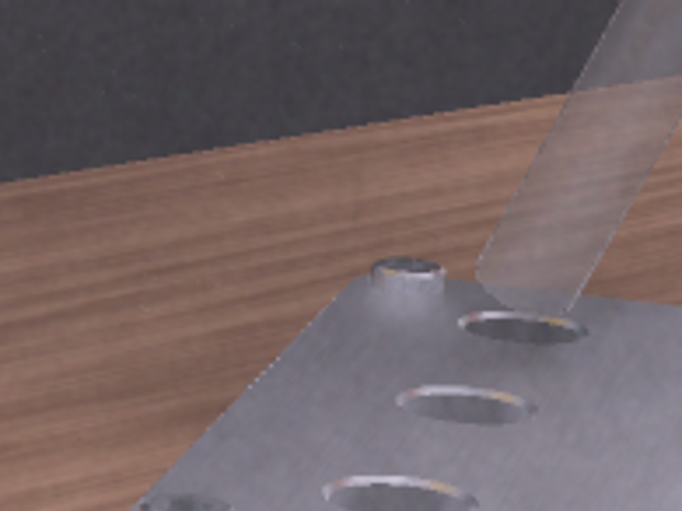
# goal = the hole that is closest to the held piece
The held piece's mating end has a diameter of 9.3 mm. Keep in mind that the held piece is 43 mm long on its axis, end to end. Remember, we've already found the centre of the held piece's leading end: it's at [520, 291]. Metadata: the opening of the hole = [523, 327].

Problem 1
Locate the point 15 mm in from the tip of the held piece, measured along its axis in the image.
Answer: [601, 149]
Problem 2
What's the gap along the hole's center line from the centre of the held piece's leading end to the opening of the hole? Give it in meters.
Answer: 0.003 m
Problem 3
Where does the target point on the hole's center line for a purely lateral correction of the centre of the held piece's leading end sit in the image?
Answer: [528, 291]
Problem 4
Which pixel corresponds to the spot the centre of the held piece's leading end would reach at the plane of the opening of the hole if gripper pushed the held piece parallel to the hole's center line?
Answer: [515, 328]
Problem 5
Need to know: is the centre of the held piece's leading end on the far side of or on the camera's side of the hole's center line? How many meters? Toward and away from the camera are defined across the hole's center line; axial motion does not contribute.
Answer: Camera's side, 0.001 m
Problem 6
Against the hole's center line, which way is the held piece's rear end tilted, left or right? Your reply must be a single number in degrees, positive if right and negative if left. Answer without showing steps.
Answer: 20
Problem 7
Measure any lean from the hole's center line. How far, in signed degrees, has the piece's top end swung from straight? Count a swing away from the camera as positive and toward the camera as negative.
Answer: -12°
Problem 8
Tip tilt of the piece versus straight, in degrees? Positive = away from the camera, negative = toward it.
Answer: +12°
